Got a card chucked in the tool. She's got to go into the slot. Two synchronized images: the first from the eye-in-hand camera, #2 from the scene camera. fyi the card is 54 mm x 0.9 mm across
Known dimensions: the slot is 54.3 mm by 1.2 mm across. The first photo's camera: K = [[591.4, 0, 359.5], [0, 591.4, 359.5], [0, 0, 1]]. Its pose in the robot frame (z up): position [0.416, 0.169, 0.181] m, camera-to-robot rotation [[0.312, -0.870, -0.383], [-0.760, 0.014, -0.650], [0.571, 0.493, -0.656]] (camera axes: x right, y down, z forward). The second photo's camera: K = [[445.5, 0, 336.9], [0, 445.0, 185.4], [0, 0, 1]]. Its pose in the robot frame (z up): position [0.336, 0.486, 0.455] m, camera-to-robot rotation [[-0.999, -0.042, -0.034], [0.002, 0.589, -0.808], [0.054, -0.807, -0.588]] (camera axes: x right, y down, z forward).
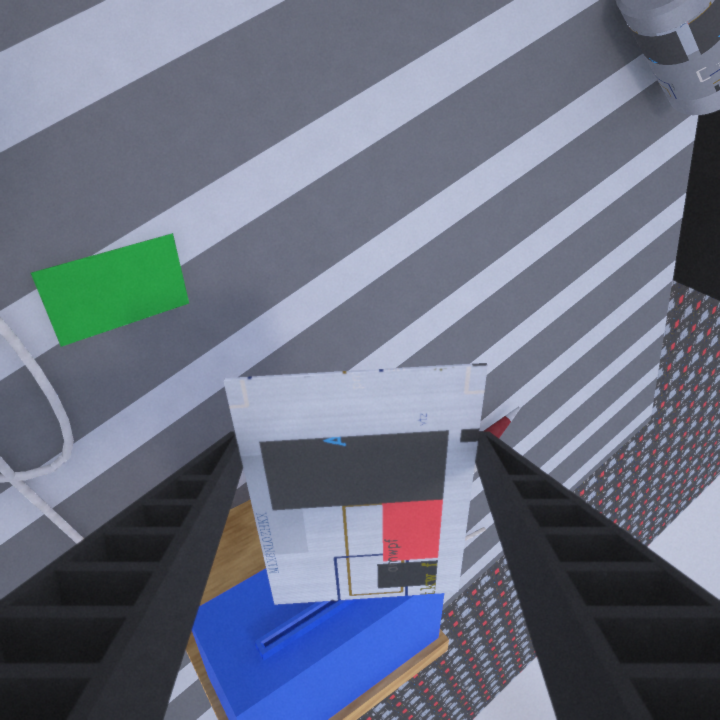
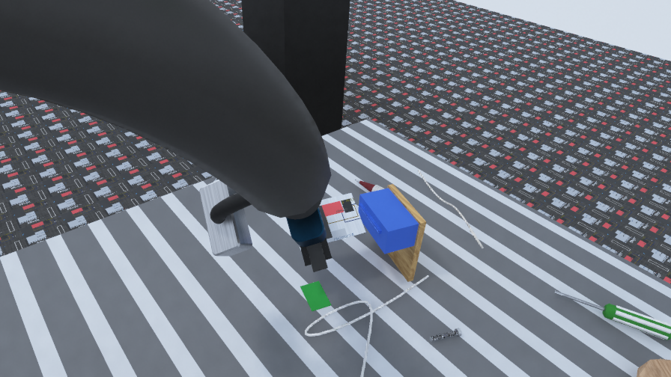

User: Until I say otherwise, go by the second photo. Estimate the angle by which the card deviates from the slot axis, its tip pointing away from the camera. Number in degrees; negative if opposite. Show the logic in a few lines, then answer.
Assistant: If it were straight, the card would be seen about 68° from end-on
It's seen about 67° from end-on
Its back end leans 68 - 67 = 1° towards the camera, so its tip points away from the camera
=> 1
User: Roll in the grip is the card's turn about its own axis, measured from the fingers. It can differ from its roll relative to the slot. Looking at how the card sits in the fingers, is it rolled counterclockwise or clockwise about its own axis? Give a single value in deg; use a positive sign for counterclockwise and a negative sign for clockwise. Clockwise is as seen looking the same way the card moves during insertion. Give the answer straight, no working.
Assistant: 3
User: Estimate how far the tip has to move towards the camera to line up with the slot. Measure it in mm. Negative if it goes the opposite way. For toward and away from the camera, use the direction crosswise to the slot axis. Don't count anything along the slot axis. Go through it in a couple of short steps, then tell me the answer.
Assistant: The second photo: tip at (358, 212), slot at (368, 218)
The first photo: tip at (366, 597), slot at (339, 596)
Let g be the gap along the axis, d the offset away from the second photo's camera, and s the offset downward in the second photo
s ≈ -10.3 mm
In the second photo it looks 10.4 mm out along the axis: 0.92 g + 0.4 d = 10.4
In the first photo it looks -0.9 mm out along the axis: 0.51 g + 0.82 d + 0.24 s = -0.9
Solving: g = 14.4 mm, d = -7.0 mm
=> -7.0
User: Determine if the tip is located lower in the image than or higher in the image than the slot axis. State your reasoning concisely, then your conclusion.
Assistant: Tip at (358, 212), slot at (368, 218)
Gap along the axis ≈ 14.4 mm
Pushed straight in, it lands at (368, 209)
Its miss has a component of 8.1 px up in the image
Scale that way ≈ 0.79 px/mm
Offset = 8.1 / 0.79 = 10.3 mm
=> higher
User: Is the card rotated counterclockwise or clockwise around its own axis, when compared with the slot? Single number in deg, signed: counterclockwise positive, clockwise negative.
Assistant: -32
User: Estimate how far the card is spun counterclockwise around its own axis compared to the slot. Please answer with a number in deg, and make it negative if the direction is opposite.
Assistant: -32
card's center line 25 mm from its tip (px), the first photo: (364, 547)
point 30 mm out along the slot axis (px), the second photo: (347, 223)
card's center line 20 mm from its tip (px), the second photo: (344, 216)
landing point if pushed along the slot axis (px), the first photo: (366, 622)
